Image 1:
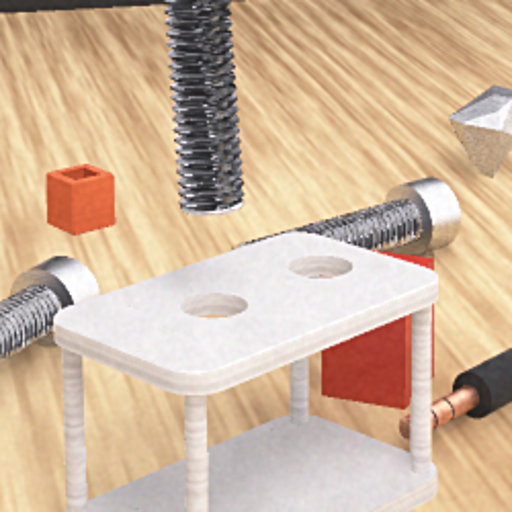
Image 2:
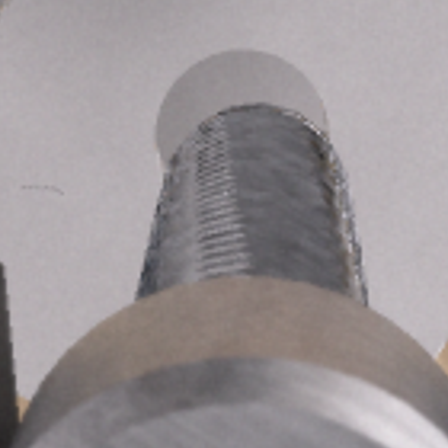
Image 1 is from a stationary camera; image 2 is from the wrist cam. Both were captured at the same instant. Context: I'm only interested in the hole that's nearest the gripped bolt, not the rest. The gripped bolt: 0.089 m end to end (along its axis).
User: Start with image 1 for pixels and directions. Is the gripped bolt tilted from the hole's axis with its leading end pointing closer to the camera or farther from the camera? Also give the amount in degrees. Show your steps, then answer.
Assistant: Leading end at x=212, y=207
30 mm back along its center line: x=203, y=83
If it were straight, that would be at x=210, y=83
The difference has a component of 0.7 px farther from the camera
At about 1.05 px/mm, that's 0.7 / 1.05 = 0.7 mm
Its rear end leans asin(0.7 / 30) = 1° that way, so its leading end points closer to the camera
Final answer: Closer, 1°

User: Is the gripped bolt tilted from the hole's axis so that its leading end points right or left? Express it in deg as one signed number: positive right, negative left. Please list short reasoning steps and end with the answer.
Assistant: Leading end at x=212, y=207
30 mm back along its center line: x=203, y=83
If it were straight, that would be at x=210, y=83
The difference has a component of 7.4 px left
At about 4.28 px/mm, that's 7.4 / 4.28 = 1.7 mm
Its rear end leans asin(1.7 / 30) = 3° that way, so its leading end points right
Final answer: 3
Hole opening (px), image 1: x=213, y=305
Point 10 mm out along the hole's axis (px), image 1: x=213, y=265
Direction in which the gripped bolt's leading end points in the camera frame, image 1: [0.07, 0.98, 0.16]
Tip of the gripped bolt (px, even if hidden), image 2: x=256, y=195
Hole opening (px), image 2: x=242, y=137
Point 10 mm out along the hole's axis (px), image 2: x=247, y=159
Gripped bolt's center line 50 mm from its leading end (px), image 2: x=251, y=373
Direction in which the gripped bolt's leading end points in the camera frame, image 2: [0.02, -0.35, 0.93]
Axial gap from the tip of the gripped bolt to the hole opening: 24.5 mm
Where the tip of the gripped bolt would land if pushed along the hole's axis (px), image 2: x=242, y=137
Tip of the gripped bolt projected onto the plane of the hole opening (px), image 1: x=213, y=305
